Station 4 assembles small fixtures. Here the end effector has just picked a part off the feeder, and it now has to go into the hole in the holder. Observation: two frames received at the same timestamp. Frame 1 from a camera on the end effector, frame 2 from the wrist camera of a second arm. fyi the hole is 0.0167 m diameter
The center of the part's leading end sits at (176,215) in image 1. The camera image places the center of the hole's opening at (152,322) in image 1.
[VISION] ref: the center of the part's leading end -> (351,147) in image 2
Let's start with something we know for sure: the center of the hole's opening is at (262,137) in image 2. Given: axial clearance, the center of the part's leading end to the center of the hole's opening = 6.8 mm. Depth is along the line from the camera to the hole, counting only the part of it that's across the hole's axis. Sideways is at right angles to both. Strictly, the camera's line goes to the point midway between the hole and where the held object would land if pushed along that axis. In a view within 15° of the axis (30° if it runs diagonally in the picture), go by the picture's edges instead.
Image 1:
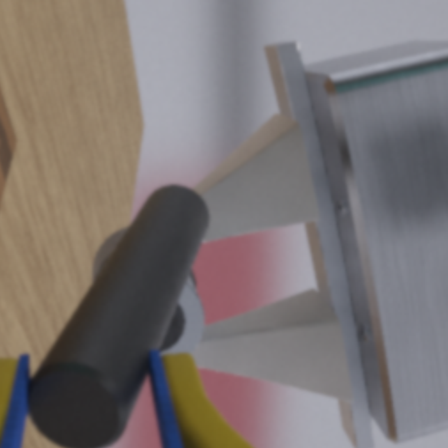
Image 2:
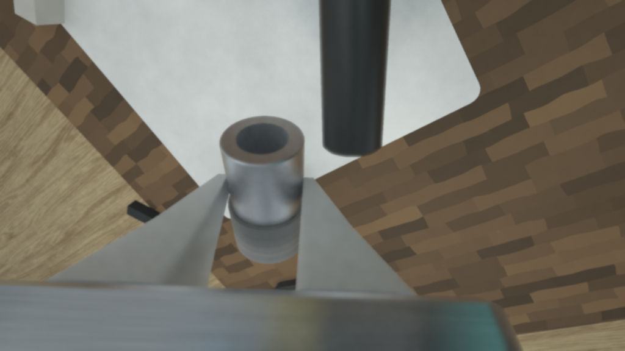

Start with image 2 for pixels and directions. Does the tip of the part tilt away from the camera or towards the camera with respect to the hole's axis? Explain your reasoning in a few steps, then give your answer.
If it were straight, the part would be seen about 53° from end-on
It's seen about 70° from end-on
Its tail end leans 70 - 53 = 17° away from the camera, so its tip points towards the camera
So: towards

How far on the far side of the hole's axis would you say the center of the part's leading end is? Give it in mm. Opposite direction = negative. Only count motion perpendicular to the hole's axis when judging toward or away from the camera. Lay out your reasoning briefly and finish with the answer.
Image 2: tip at (351,147), hole at (262,137)
Image 1: tip at (176,215), hole at (152,322)
Let g be the gap along the axis, d the offset away from image 2's camera, and s the offset to the right in image 2
s ≈ 26.2 mm
In image 2 it looks -4.3 mm out along the axis: 0.81 g + 0.58 d - 0.1 s = -4.3
In image 1 it looks 11.5 mm across the axis (right is positive): -1.0 d - 0.05 s = 11.5
Solving: g = 7.1 mm, d = -12.8 mm
So: -12.8

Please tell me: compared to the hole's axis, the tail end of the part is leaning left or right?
left
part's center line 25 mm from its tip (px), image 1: (155,255)
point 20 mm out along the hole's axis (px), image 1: (159,350)
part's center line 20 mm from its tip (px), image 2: (353,70)
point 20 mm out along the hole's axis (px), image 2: (257,77)
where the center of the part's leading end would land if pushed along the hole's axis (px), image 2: (348,166)
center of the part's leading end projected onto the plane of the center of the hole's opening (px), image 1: (173,210)

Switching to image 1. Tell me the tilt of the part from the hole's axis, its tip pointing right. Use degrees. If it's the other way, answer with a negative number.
+18
